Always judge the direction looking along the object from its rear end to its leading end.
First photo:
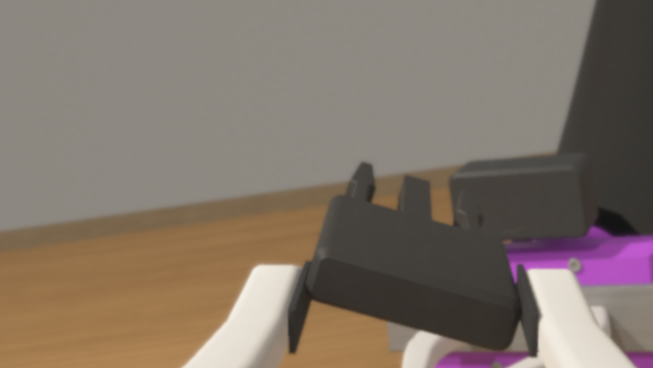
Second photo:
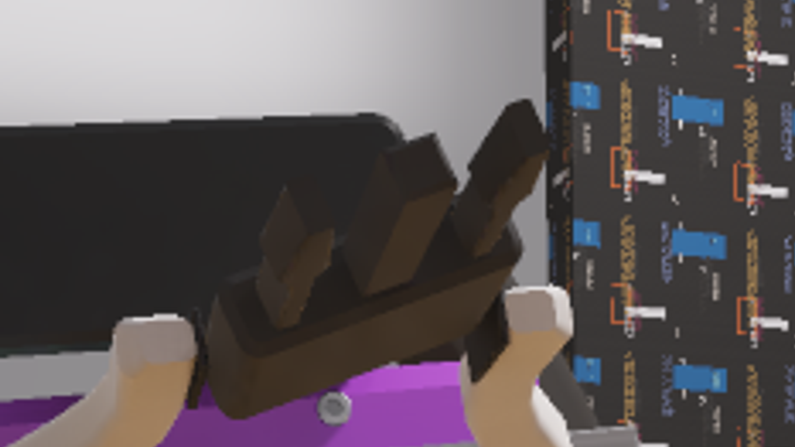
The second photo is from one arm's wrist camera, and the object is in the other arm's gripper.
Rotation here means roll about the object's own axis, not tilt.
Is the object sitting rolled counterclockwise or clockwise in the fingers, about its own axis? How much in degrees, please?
16° clockwise
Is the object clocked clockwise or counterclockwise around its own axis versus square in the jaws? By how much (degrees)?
16° clockwise
